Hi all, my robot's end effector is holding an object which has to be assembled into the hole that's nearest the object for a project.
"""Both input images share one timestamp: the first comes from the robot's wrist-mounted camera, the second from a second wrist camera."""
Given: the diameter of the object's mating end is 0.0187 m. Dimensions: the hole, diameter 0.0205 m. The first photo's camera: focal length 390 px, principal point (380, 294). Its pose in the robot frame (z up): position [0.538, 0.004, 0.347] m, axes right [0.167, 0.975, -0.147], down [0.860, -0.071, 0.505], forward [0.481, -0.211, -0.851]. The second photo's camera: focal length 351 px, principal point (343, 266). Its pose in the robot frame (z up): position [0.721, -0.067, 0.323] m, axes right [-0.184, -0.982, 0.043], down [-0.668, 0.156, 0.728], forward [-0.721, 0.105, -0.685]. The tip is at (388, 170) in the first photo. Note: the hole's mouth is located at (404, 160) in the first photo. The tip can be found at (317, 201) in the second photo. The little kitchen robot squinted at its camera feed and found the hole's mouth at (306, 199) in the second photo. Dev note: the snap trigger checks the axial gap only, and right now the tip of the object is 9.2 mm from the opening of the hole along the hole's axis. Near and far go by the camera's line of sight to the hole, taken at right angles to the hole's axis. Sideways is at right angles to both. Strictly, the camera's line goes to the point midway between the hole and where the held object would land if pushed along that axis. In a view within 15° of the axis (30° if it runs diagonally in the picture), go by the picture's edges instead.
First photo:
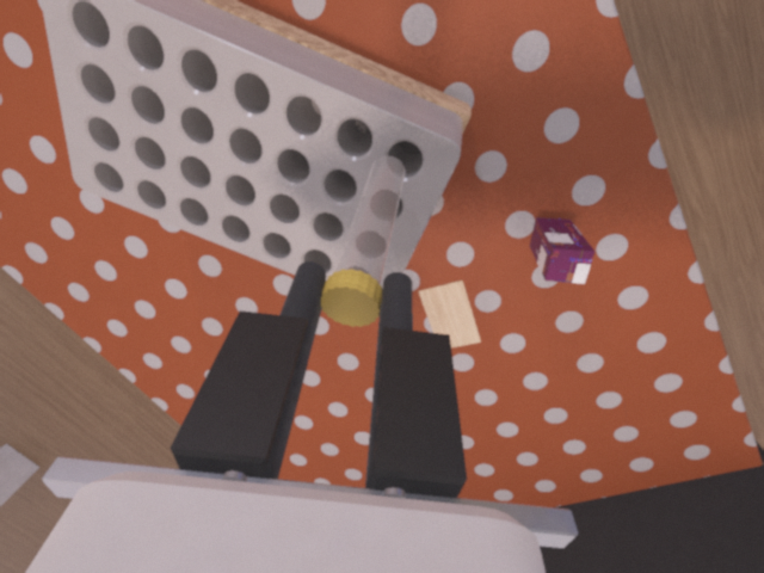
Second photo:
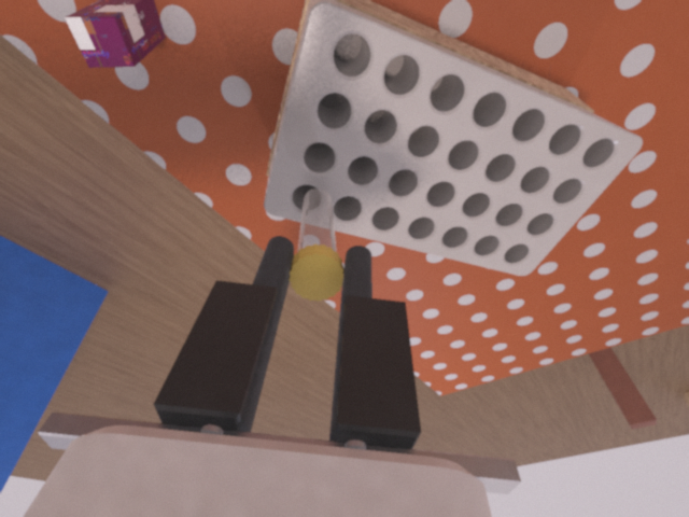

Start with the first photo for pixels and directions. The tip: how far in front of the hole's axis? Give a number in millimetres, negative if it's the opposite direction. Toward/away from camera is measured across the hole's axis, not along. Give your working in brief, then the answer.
The first photo: tip at (388, 170), hole at (404, 160)
The second photo: tip at (317, 201), hole at (306, 199)
Let g be the gap along the axis, d the offset away from the first photo's camera, and s the offset to the right in the first photo
s ≈ -5.5 mm
In the first photo it looks 8.2 mm out along the axis: 0.34 g + 0.94 d + 0.03 s = 8.2
In the second photo it looks 1.5 mm out along the axis: 0.49 g - 0.82 d - 0.3 s = 1.5
Solving: g = 9.1 mm, d = 5.6 mm
Answer: -5.6

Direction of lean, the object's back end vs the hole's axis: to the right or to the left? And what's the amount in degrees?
Right, 5 deg

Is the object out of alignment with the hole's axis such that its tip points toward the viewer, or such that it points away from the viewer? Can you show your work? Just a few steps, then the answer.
If it were straight, the object would be seen about 22° from end-on
It's seen about 32° from end-on
Its back end leans 32 - 22 = 10° away from the viewer, so its tip points toward the viewer
Answer: Toward

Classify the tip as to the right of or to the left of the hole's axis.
Left

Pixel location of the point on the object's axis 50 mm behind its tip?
(372, 227)

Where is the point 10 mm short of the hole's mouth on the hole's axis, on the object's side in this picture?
(401, 166)

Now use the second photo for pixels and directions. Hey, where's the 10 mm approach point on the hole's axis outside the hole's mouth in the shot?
(307, 206)

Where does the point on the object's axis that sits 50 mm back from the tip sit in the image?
(317, 231)

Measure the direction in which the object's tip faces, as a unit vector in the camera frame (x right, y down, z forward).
[-0.06, -0.49, 0.87]

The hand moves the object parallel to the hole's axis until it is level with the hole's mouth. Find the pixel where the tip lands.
(317, 194)

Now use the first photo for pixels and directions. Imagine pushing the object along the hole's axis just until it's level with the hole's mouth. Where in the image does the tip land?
(391, 165)
